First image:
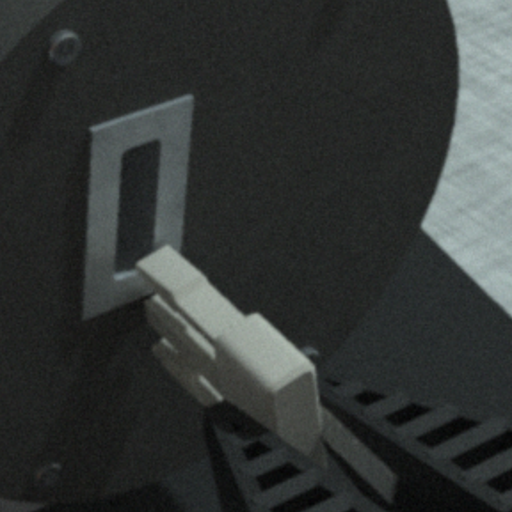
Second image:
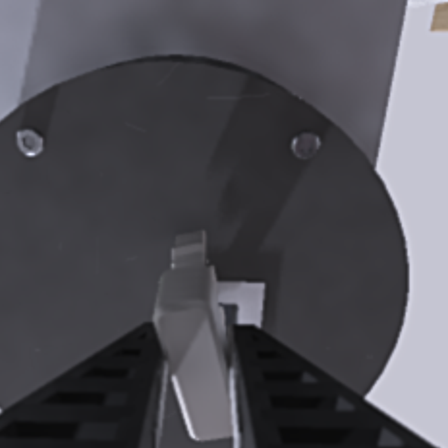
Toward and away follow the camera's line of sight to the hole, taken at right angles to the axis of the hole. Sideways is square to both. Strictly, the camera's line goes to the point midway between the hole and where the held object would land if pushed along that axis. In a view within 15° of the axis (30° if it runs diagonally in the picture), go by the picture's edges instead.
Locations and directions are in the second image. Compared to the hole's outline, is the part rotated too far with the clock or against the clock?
against
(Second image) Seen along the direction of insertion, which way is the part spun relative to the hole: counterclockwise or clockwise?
It's spun counterclockwise.
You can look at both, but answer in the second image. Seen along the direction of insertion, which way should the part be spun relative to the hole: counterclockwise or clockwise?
It should be spun clockwise.
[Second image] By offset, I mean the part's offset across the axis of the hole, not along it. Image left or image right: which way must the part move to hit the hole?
Image right
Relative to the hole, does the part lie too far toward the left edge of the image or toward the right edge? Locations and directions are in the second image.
It lies too far toward the left edge.
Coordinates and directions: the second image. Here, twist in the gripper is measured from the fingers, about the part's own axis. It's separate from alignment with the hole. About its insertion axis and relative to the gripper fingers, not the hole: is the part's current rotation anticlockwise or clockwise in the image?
anticlockwise
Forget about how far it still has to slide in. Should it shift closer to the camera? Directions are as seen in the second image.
No
